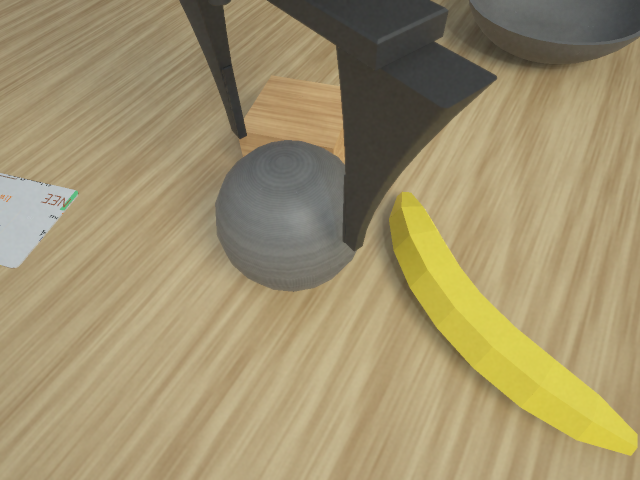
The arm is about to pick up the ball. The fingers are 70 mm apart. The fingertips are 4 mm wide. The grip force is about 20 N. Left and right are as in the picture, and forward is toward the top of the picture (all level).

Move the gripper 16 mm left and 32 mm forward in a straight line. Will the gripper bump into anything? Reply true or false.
true
